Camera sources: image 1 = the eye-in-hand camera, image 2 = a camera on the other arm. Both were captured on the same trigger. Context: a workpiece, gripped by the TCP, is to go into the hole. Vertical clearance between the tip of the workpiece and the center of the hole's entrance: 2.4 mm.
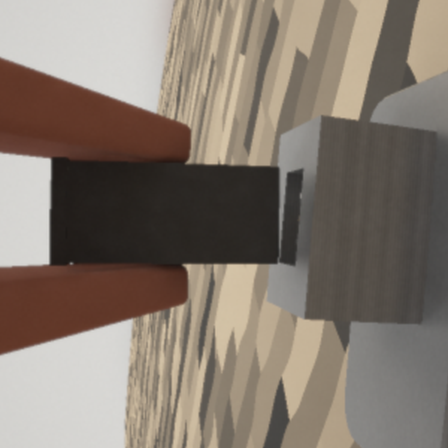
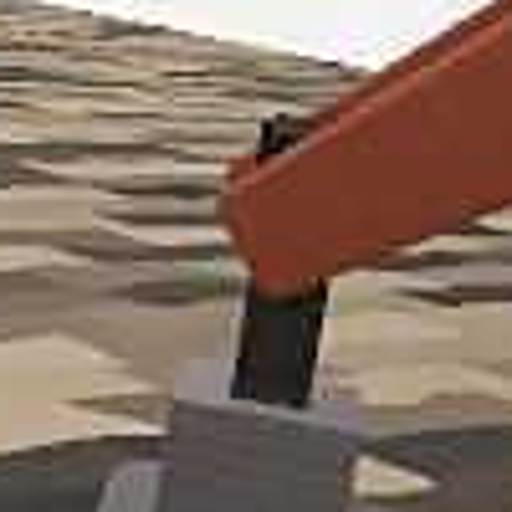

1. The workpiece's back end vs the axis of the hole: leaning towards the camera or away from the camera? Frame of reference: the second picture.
Towards

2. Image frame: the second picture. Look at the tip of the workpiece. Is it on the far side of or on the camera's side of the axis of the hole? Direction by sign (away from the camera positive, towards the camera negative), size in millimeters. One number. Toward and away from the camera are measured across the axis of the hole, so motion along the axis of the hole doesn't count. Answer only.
0
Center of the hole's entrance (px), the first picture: (290, 217)
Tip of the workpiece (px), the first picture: (272, 215)
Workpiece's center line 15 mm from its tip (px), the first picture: (155, 213)
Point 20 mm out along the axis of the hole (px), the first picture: (135, 203)
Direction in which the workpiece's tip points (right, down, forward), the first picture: [0.95, 0.02, 0.31]
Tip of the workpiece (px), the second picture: (273, 371)
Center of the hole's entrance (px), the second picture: (269, 392)
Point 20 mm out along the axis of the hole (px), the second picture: (300, 217)
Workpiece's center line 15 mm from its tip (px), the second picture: (295, 241)
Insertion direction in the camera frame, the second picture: [-0.15, 0.98, 0.13]
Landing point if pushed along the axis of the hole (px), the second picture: (269, 392)
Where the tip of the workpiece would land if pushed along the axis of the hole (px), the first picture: (290, 217)
